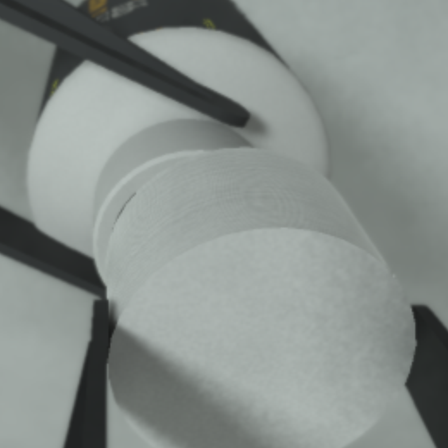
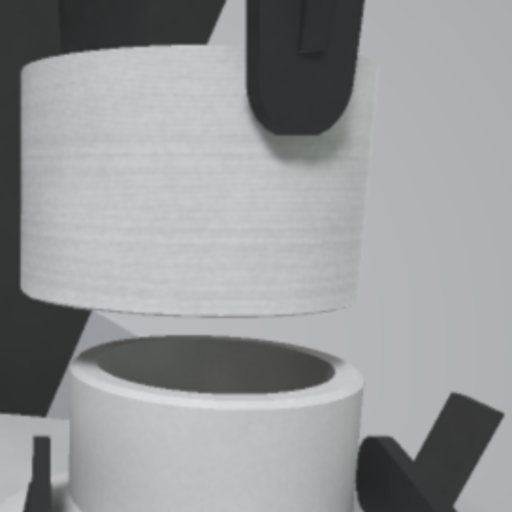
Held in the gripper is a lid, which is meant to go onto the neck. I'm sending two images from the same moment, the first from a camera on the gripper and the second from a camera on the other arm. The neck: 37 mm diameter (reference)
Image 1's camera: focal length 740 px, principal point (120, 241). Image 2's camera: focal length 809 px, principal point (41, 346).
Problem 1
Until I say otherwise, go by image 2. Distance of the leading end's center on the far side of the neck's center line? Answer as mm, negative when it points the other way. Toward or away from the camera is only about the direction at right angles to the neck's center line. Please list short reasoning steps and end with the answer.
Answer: Image 2: leading end at (183, 291), neck at (212, 362)
Image 1: leading end at (230, 263), neck at (192, 245)
Let g be the gap along the axis, d the offset away from image 2's camera, and s the offset to the right in image 2
s ≈ -4.1 mm
In image 2 it looks 9.4 mm out along the axis: 0.97 g + 0.23 d = 9.4
In image 1 it looks 5.8 mm across the axis (right is positive): 0.68 d - 0.74 s = 5.8
Solving: g = 8.7 mm, d = 4.1 mm
Final answer: 4.1

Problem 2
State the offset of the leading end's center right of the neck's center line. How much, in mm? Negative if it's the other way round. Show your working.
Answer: Leading end at (183, 291), neck at (212, 362)
Gap along the axis ≈ 8.7 mm
Pushed straight on, it lands at (181, 354)
Its miss has a component of 31.0 px left
Scale that way ≈ 7.66 px/mm
Offset = 31.0 / 7.66 = 4.0 mm
Final answer: -4.0

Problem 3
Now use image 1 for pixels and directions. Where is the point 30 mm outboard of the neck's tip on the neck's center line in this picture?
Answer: (212, 340)

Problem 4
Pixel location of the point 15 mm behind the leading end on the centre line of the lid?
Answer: (245, 312)

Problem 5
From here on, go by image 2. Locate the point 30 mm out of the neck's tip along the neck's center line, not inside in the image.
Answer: (223, 123)

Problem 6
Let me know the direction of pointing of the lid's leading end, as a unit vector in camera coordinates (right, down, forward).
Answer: [-0.01, 0.98, 0.20]

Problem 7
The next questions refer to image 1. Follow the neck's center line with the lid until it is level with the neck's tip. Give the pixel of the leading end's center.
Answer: (223, 240)
